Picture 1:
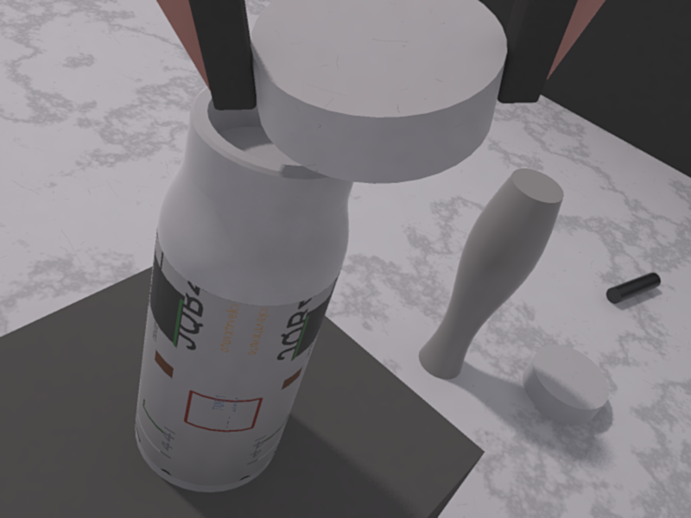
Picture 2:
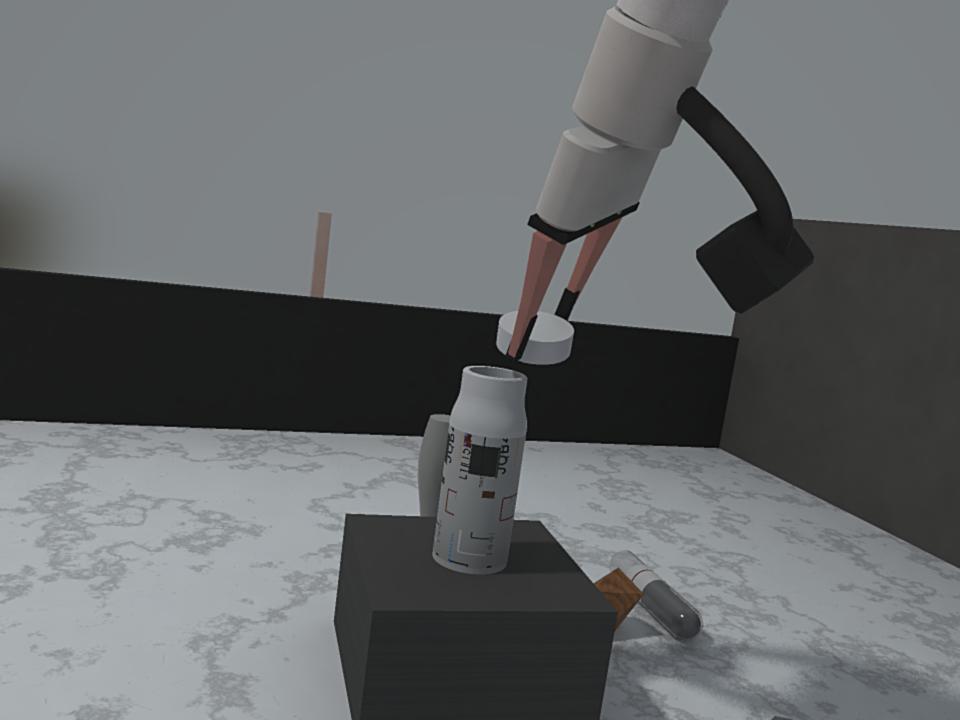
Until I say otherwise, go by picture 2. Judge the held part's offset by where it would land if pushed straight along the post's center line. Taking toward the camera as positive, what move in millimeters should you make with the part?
6.6 mm
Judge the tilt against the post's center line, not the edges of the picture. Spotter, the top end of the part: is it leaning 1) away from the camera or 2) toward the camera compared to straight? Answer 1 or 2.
2
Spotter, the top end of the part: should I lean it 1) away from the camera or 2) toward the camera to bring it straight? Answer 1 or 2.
1
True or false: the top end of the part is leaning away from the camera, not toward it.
False
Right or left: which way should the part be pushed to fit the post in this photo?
It should be pushed to the left.
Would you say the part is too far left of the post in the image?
No
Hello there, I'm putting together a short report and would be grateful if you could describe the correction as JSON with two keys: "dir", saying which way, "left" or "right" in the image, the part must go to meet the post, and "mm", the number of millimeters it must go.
{"dir": "left", "mm": 20.4}
